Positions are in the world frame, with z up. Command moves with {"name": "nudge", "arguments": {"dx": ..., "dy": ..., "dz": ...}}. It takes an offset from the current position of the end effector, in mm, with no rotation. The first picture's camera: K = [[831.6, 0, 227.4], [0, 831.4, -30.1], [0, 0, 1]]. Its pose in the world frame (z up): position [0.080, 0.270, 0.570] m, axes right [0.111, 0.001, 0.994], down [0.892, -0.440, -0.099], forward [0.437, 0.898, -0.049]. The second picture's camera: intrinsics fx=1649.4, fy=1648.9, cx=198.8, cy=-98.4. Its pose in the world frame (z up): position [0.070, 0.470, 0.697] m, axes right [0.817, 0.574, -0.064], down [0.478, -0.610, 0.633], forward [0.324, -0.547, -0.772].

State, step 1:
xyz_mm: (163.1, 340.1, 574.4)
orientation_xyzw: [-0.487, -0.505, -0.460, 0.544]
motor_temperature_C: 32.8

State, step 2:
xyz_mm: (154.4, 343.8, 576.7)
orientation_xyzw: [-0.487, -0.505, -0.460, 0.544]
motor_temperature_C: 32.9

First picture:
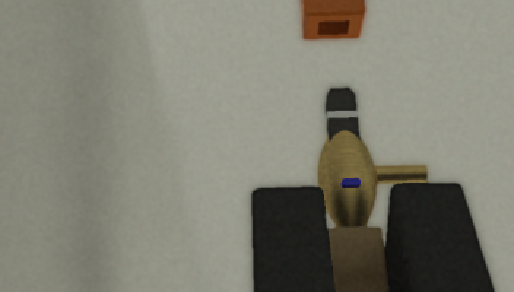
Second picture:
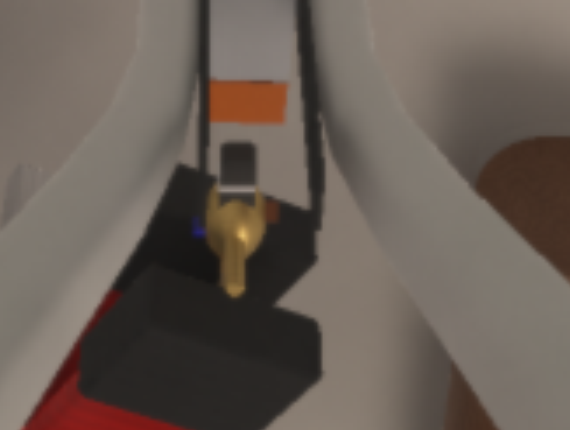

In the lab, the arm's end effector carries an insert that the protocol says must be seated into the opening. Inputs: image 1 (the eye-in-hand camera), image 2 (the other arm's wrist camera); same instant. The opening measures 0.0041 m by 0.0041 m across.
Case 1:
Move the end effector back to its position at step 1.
{"name": "nudge", "arguments": {"dx": 8.7, "dy": -3.7, "dz": -2.3}}

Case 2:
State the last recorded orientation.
[-0.487, -0.505, -0.460, 0.544]
